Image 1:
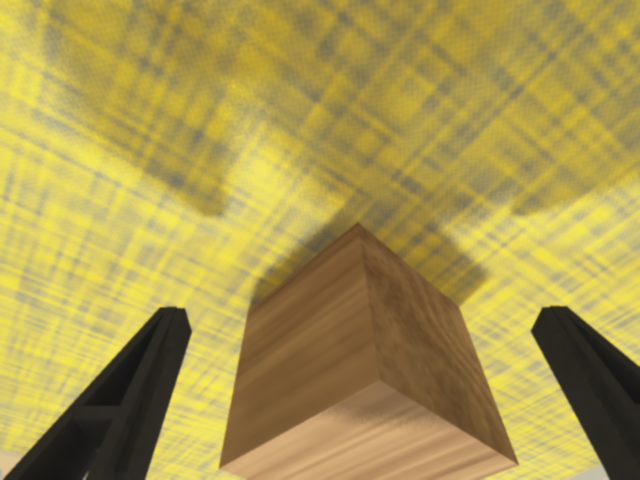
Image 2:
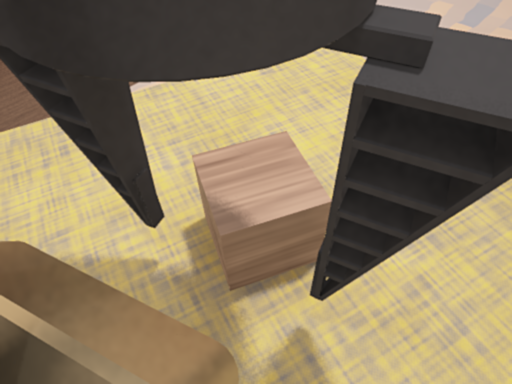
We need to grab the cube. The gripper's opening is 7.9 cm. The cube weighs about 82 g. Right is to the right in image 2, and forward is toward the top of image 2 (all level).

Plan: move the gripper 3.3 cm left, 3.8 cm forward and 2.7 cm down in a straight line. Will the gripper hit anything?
Yes
